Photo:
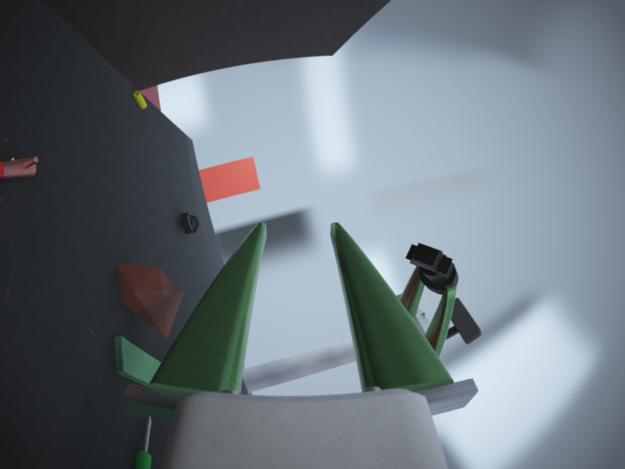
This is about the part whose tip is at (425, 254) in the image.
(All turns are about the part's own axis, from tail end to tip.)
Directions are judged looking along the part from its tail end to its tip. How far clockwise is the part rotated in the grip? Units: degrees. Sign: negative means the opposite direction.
30
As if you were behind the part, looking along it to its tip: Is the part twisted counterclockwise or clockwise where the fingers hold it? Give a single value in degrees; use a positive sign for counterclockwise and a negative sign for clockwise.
-30
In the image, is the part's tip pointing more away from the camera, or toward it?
toward
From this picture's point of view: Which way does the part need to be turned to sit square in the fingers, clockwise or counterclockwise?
clockwise
